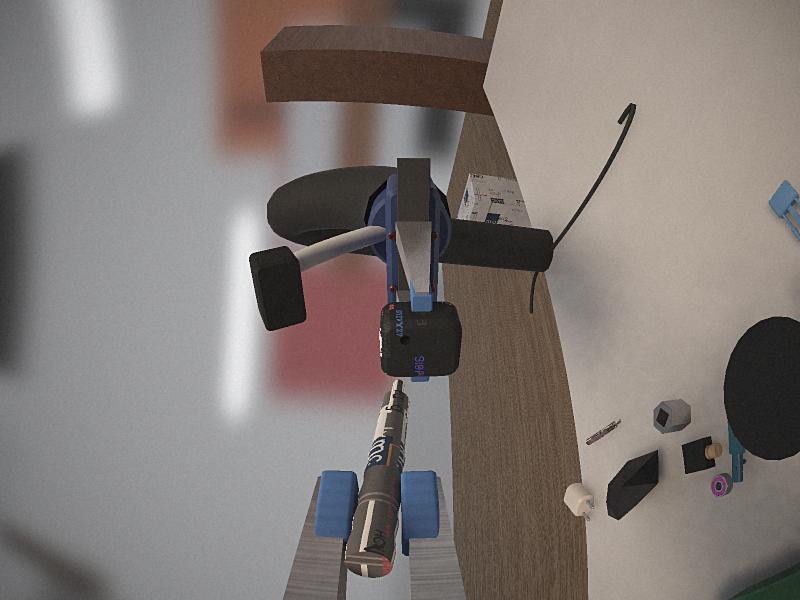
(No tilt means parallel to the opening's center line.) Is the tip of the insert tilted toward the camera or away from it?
away
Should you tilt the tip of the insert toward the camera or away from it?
toward
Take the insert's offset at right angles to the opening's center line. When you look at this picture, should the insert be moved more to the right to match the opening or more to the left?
right
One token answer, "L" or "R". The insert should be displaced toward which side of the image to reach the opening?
R
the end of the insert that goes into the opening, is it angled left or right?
right
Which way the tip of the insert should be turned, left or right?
It should be turned to the left.
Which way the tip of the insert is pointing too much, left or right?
It points too much to the right.
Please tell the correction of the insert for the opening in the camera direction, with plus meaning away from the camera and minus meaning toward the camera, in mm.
-4.1 mm
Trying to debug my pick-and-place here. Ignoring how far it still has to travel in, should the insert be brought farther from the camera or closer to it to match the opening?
Closer
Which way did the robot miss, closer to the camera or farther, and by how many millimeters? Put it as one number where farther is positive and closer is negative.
+4.1 mm
